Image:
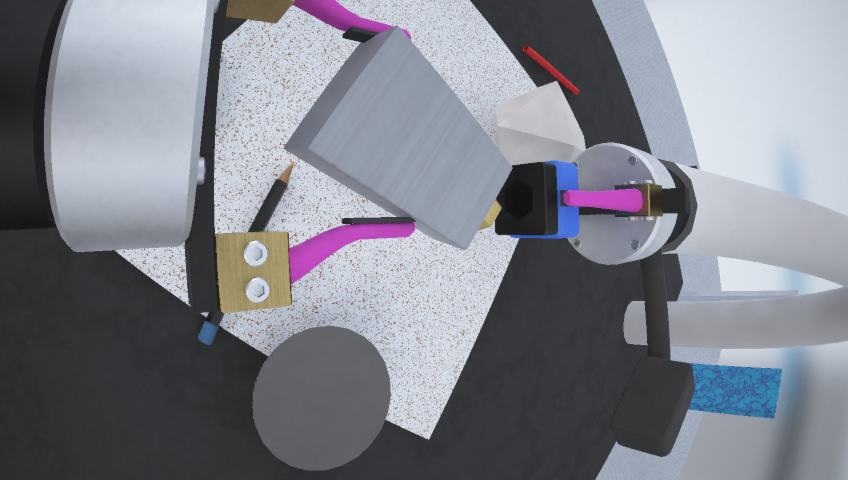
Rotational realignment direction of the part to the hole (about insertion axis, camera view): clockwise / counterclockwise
counterclockwise
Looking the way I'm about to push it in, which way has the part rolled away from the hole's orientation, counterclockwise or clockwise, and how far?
Clockwise, 12°.
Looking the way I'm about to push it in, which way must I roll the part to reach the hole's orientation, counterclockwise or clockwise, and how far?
Counterclockwise, 12°.
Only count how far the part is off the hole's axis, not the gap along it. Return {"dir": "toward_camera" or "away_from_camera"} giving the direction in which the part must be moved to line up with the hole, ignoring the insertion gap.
{"dir": "toward_camera"}
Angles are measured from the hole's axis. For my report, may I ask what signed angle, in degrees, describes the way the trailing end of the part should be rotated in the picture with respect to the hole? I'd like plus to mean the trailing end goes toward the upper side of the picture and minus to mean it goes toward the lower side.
-31°
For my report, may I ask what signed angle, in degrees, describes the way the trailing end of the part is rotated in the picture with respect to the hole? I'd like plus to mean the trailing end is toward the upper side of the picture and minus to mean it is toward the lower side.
+31°
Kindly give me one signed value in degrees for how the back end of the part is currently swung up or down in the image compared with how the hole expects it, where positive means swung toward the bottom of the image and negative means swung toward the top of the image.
-31°
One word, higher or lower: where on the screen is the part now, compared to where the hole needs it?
lower
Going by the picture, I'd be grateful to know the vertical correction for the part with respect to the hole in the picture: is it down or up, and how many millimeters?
Up, 5.5 mm
